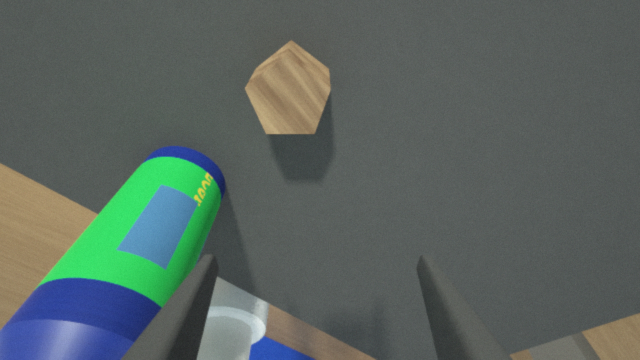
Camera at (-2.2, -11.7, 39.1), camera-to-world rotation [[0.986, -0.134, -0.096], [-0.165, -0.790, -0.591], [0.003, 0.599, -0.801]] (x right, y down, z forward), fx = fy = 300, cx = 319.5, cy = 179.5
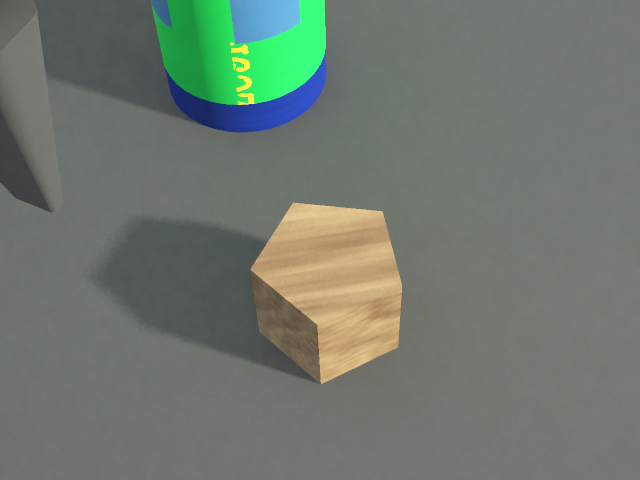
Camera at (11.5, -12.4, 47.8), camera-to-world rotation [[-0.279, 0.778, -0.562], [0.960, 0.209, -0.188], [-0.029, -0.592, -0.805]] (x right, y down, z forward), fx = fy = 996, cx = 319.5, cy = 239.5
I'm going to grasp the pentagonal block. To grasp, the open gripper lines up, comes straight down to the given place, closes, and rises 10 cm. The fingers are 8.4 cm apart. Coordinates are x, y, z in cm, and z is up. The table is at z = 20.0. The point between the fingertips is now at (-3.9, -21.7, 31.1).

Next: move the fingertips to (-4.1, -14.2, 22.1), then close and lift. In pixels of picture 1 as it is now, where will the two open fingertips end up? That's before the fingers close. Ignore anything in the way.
(208, 25) and (373, 26)

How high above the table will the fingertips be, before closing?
2.1 cm

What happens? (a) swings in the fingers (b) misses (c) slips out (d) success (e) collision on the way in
b
